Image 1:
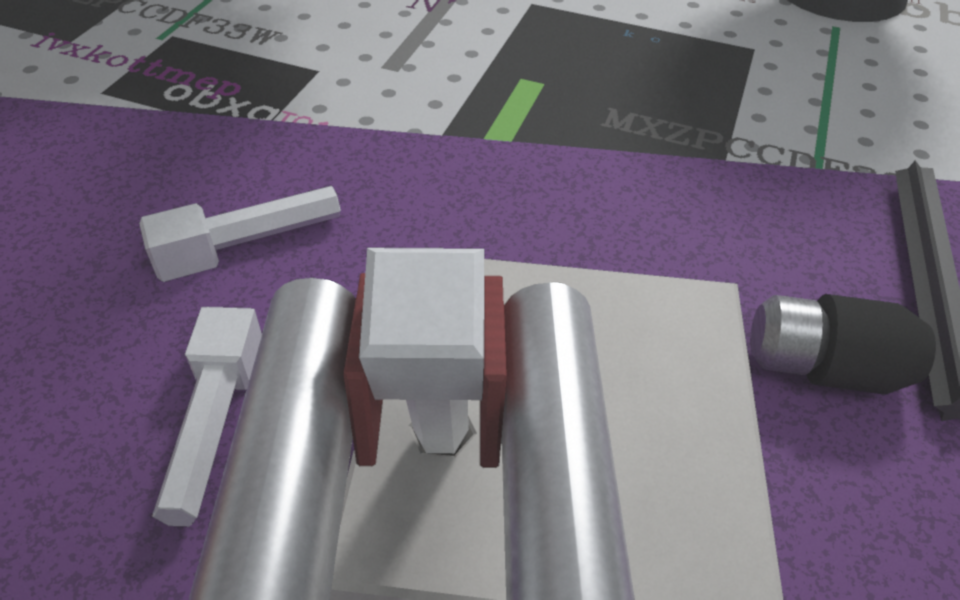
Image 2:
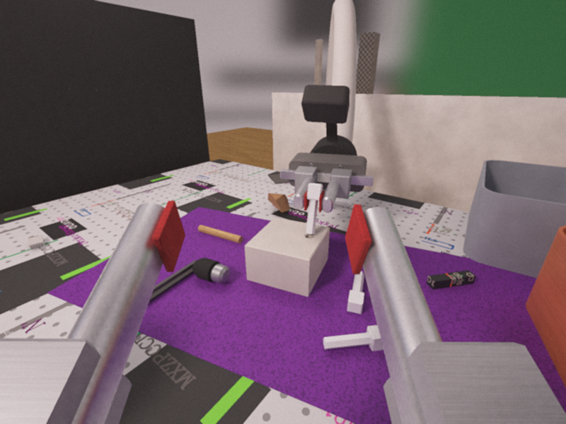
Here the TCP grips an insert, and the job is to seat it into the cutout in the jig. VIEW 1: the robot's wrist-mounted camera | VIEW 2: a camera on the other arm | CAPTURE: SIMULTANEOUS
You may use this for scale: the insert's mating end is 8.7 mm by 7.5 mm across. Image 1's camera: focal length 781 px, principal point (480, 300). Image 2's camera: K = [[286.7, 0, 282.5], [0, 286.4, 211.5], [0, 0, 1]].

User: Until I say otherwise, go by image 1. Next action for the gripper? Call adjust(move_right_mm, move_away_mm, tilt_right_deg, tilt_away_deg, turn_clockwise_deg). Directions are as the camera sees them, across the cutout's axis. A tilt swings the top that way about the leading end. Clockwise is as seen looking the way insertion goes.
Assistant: adjust(0.3, 1.7, 2, 17, 7)
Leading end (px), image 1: (440, 429)
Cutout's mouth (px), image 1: (442, 429)
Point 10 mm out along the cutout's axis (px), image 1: (441, 393)
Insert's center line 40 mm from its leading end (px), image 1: (428, 333)
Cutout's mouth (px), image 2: (309, 236)
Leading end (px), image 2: (310, 233)
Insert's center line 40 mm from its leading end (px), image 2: (314, 193)
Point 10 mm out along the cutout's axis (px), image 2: (310, 227)
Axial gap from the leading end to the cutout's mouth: 2.5 mm
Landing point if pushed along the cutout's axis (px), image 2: (310, 235)
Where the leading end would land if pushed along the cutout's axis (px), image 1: (441, 438)
